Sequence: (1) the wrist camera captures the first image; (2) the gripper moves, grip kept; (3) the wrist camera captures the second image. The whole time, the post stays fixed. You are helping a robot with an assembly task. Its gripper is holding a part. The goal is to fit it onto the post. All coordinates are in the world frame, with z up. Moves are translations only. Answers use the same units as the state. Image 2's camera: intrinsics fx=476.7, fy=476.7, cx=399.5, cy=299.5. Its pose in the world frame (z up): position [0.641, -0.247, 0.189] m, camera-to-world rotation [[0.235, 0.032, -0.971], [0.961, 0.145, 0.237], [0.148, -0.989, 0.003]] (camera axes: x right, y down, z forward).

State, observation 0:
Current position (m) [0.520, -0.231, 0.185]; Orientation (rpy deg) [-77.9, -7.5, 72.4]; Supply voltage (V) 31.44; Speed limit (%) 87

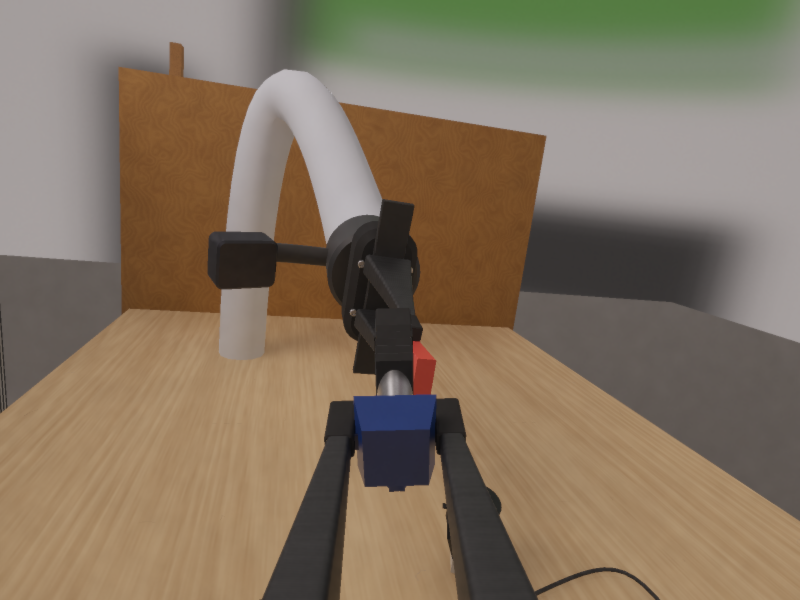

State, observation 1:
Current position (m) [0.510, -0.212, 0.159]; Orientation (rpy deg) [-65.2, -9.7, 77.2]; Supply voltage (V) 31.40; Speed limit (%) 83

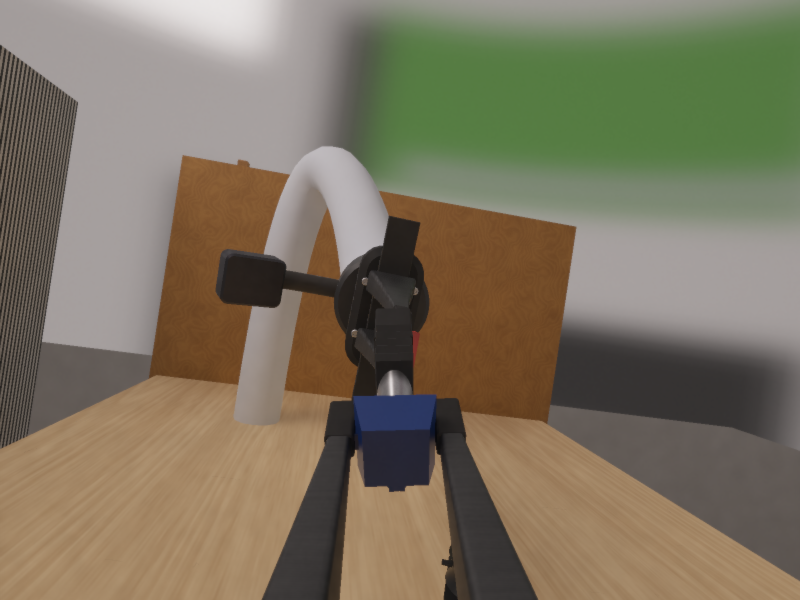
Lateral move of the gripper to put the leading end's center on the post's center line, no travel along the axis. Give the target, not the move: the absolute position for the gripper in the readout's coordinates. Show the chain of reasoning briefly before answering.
Now at [0.510, -0.212, 0.159]
Move by [0.001, 0.006, -0.007]
x: 0.510 + 0.001 = 0.511
y: -0.212 + 0.006 = -0.206
z: 0.159 - 0.007 = 0.152
Answer: [0.511, -0.206, 0.152]
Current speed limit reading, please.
83%
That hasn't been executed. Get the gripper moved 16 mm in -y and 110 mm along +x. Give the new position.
[0.620, -0.228, 0.159]
